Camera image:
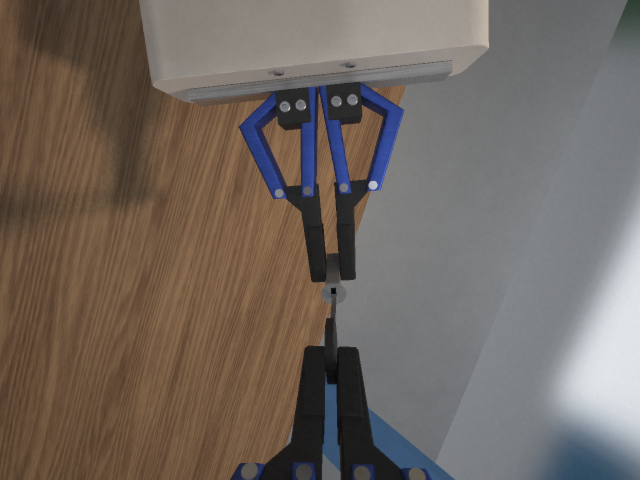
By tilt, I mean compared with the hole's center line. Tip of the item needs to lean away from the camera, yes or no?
No
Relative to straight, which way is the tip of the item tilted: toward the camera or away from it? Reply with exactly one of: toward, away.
away
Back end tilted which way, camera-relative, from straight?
Toward the camera.
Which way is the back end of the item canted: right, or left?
It's canted left.
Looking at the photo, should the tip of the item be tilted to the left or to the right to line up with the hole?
To the left.
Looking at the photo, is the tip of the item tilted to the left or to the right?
To the right.
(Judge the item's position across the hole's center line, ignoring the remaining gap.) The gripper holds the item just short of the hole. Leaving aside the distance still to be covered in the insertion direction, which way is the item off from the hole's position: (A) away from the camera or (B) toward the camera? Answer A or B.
A
